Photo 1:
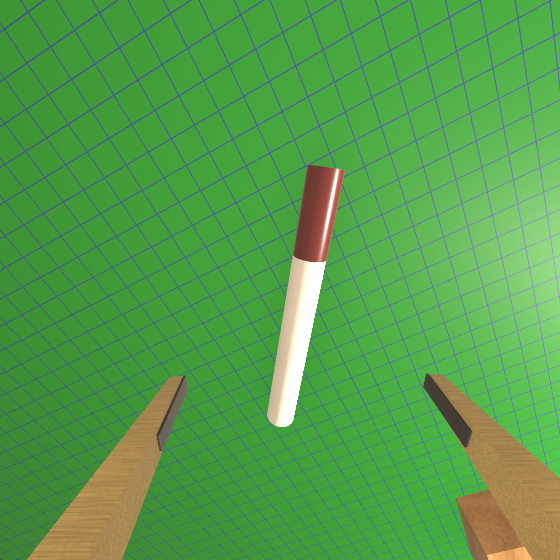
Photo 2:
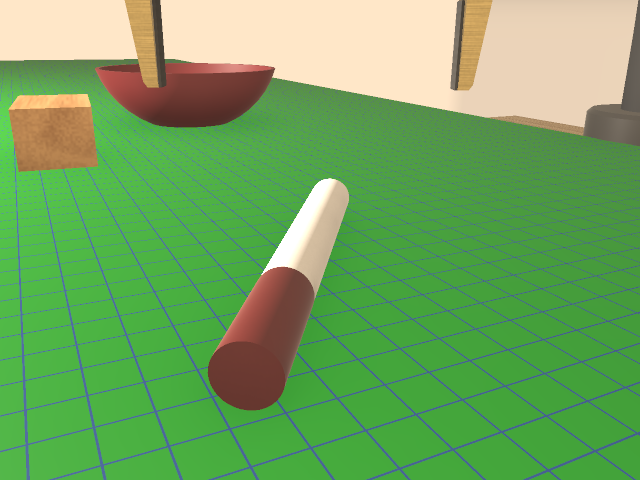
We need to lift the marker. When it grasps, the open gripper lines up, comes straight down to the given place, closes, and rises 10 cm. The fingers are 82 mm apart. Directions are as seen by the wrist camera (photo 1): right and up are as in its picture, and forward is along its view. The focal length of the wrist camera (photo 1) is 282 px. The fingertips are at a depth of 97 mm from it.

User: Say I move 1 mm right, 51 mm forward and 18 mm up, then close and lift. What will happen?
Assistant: It's held firmly, and lifts cleanly.

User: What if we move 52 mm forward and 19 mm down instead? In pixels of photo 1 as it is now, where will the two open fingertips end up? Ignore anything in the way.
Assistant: [219, 382] and [374, 381]

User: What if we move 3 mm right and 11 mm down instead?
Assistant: [194, 412] and [431, 410]

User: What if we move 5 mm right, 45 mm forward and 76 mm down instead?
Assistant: [226, 501] and [389, 498]

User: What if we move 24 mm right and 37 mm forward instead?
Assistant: [262, 354] and [434, 352]

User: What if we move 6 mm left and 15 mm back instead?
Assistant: [150, 400] and [429, 397]

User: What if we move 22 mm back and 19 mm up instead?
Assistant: [159, 339] and [466, 337]
